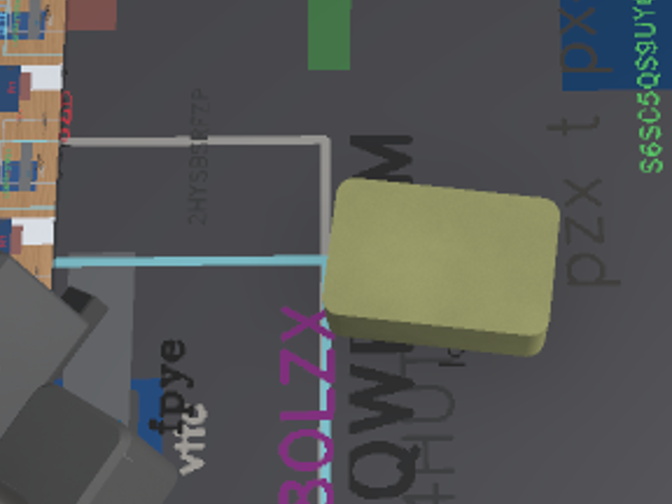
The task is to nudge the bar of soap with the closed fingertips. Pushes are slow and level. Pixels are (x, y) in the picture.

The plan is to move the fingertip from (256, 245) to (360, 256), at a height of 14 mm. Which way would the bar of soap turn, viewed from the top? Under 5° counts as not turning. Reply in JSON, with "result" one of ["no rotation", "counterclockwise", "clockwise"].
{"result": "no rotation"}
